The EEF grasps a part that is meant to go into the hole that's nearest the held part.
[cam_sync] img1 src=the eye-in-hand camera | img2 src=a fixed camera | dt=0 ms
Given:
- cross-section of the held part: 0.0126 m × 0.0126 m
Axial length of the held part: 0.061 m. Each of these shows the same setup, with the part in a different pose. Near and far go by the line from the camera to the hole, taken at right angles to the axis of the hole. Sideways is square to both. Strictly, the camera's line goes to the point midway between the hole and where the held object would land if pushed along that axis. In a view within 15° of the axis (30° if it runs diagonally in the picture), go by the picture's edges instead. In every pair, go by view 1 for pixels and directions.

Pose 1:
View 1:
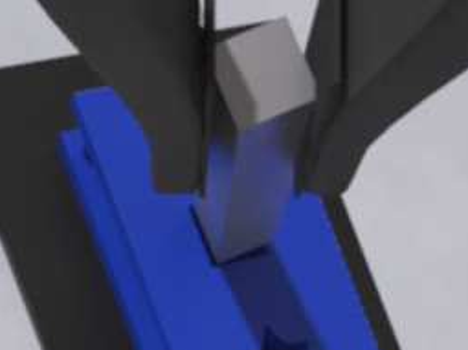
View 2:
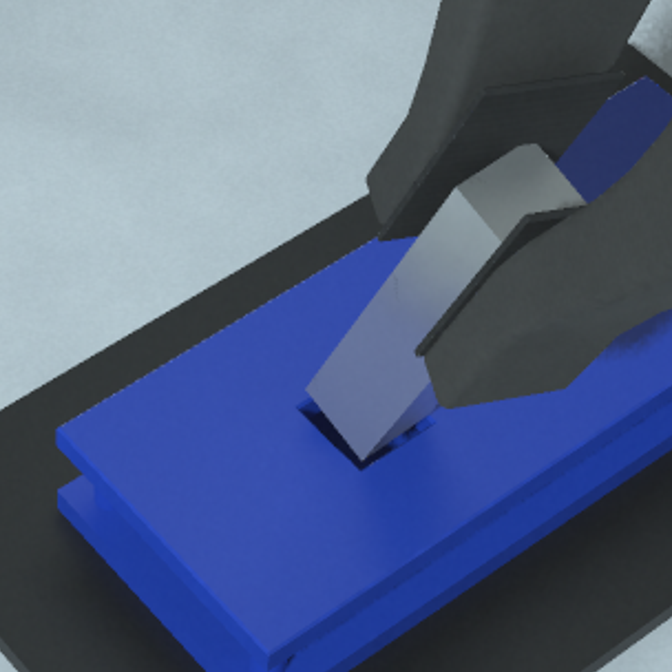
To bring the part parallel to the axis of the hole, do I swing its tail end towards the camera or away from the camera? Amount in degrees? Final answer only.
17° away

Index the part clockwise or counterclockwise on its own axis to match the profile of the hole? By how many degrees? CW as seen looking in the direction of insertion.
2° clockwise

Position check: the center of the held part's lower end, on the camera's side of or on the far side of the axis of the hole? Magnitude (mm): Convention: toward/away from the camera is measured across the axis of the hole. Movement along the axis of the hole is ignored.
0.1 mm to the far side

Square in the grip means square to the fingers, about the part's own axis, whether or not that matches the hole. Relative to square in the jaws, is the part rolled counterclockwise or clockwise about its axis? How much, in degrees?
23° counterclockwise

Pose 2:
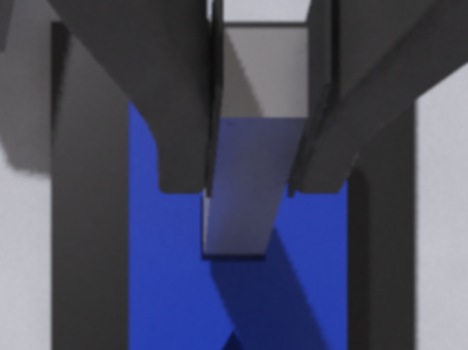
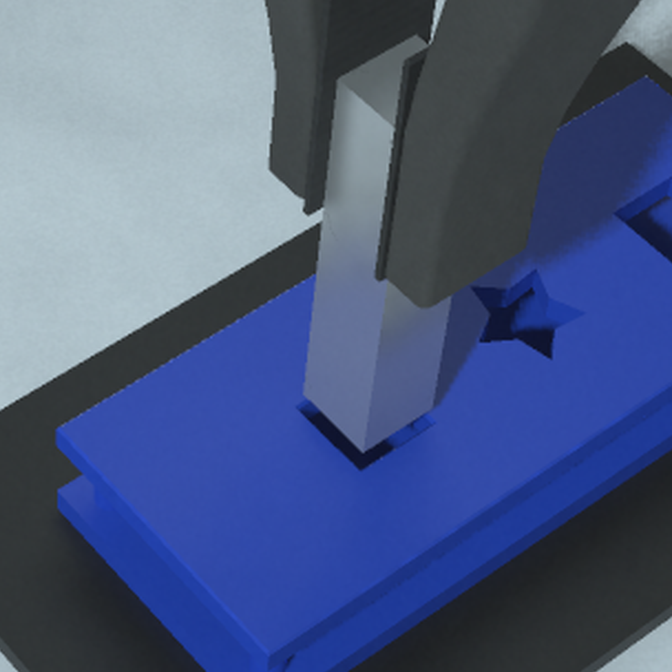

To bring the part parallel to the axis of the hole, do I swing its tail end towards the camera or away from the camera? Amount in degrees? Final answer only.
0°

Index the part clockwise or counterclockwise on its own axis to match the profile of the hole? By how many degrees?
0°

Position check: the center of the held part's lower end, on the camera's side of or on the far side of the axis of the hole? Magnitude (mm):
0.0 mm

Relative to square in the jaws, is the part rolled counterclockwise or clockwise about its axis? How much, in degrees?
0°
